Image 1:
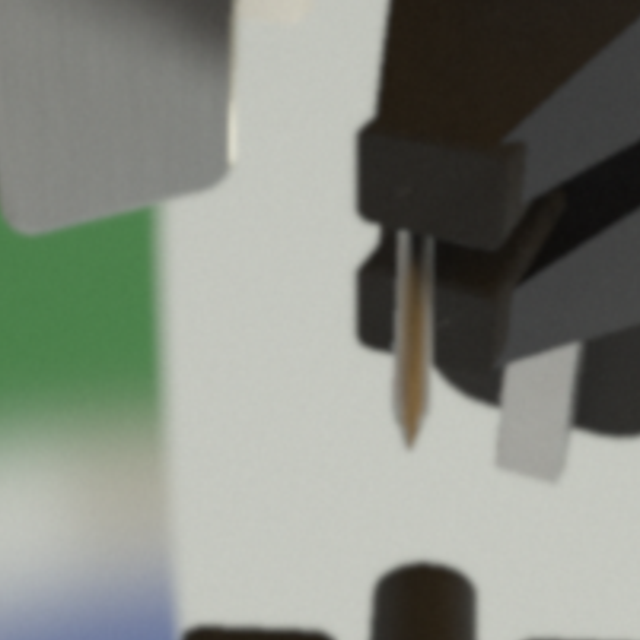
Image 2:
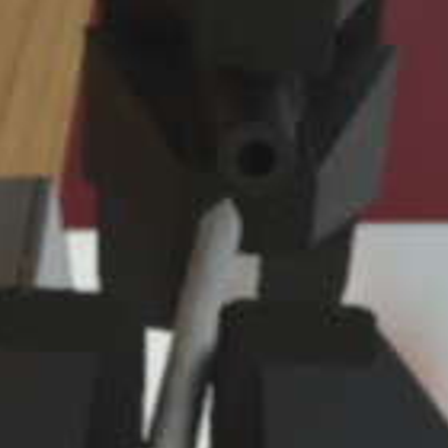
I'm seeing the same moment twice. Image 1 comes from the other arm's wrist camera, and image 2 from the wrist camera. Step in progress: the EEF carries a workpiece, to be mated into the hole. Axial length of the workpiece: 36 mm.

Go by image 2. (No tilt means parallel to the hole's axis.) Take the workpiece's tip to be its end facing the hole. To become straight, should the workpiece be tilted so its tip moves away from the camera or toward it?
It should be tilted so its tip moves toward the camera.

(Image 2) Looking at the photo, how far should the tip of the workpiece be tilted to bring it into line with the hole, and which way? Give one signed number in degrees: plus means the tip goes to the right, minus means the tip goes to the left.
-6°

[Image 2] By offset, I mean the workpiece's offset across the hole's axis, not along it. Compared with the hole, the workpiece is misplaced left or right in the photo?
Left

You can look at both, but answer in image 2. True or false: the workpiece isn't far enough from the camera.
True

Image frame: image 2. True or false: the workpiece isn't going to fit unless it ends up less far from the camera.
False

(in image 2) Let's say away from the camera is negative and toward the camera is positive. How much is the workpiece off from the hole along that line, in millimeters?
+2 mm
